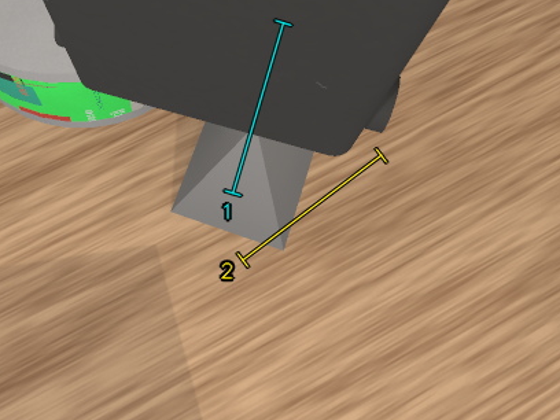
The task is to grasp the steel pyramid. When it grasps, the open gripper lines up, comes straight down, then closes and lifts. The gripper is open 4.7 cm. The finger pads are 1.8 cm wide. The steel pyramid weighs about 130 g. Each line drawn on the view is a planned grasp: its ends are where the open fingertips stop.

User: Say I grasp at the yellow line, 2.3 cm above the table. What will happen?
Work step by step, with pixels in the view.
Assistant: Open fingertips: [242, 260] and [381, 155]
Way in: clear.
Between the pads: nothing. They close 0.3 cm to the side of it.
Answer: The fingers miss it, and close on air.
